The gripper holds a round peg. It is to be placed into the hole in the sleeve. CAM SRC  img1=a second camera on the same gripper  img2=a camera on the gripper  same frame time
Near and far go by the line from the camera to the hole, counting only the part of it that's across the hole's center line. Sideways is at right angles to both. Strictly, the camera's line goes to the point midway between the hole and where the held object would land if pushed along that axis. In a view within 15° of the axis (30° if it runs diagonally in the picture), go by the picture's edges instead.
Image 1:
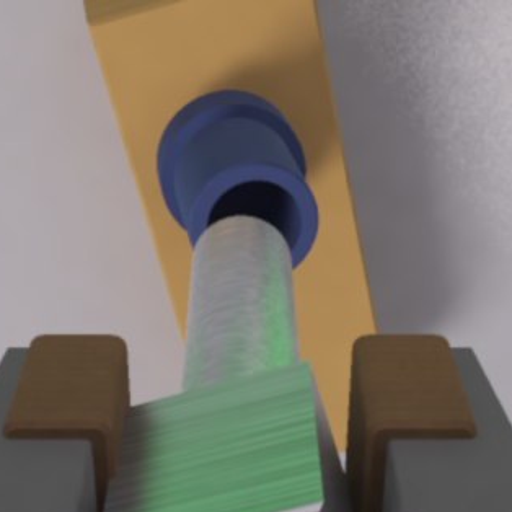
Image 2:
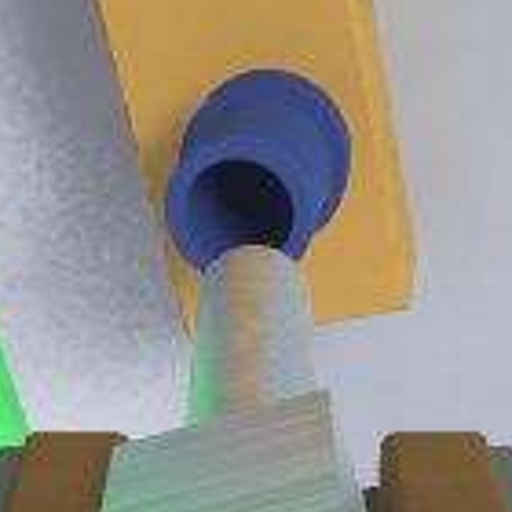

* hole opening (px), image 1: [254, 226]
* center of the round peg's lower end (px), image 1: [241, 262]
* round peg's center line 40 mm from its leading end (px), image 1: [242, 439]
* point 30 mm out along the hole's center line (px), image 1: [296, 327]
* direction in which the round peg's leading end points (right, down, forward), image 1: [0.00, -0.54, 0.84]
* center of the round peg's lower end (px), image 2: [253, 299]
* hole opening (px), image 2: [238, 214]
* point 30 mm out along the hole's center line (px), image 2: [189, 309]
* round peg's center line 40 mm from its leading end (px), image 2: [253, 485]
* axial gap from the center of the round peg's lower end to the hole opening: 18 mm
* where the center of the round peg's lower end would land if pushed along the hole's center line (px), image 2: [277, 242]
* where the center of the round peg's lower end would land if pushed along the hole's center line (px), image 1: [220, 206]

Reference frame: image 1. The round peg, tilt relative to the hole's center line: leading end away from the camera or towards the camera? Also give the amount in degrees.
away, 3°

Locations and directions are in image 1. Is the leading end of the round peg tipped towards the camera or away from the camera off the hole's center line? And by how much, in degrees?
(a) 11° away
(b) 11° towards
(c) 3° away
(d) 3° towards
c

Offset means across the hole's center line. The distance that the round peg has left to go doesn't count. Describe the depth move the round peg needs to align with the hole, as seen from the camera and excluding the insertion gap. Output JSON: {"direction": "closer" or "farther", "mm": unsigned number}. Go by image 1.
{"direction": "farther", "mm": 5}

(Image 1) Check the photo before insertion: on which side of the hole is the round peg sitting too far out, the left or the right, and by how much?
The left, 3 mm

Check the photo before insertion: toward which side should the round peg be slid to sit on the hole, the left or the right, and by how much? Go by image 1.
The right, 3 mm

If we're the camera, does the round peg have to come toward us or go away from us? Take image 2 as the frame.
toward us

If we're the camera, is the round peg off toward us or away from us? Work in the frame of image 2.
away from us
